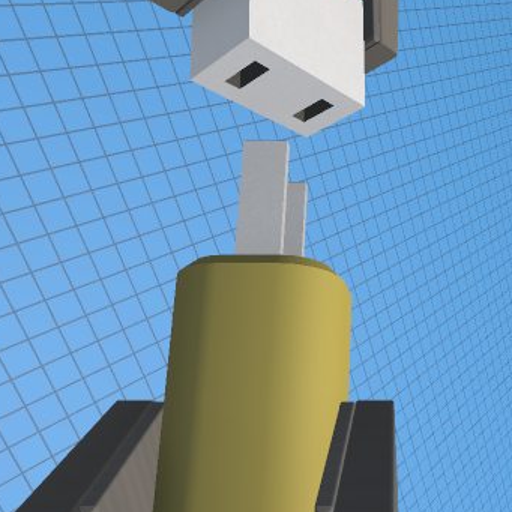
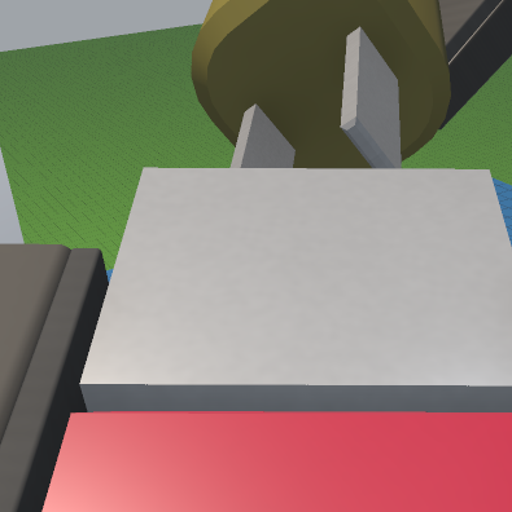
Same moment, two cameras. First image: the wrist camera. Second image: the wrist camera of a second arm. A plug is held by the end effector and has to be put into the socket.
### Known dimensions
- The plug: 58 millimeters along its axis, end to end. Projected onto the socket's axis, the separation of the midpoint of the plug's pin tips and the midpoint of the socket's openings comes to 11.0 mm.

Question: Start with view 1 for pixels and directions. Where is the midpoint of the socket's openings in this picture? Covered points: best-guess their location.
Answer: (281, 94)
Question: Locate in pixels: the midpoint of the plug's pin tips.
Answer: (277, 163)
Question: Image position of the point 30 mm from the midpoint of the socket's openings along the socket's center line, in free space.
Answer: (280, 277)
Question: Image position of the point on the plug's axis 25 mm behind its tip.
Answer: (267, 318)
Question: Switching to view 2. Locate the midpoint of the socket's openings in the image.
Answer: (316, 259)
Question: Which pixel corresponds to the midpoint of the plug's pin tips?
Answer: (308, 195)
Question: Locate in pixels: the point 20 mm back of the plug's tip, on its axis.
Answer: (320, 89)
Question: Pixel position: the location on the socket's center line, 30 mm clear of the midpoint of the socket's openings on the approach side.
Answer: (316, 74)
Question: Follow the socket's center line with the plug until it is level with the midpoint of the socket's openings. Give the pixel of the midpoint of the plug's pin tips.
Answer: (306, 277)
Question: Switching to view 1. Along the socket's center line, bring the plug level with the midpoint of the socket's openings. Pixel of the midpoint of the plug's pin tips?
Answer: (278, 99)
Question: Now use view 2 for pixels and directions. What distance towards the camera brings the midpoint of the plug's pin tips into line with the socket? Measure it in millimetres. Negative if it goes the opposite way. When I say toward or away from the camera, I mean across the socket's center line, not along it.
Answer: 1.6
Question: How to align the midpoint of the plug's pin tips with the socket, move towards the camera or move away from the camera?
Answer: Towards
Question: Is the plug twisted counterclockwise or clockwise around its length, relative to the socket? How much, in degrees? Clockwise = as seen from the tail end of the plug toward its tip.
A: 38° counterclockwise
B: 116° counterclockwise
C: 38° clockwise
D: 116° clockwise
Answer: C
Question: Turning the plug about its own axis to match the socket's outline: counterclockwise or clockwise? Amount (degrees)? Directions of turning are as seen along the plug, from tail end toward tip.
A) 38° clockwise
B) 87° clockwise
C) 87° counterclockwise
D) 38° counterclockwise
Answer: D
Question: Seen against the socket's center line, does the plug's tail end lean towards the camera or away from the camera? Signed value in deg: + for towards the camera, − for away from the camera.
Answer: -1
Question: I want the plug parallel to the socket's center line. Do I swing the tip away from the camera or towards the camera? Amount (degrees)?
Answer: 1° away
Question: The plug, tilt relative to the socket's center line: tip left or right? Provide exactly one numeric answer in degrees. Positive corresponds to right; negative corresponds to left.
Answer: -3
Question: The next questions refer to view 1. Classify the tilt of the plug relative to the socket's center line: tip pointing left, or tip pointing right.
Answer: Right
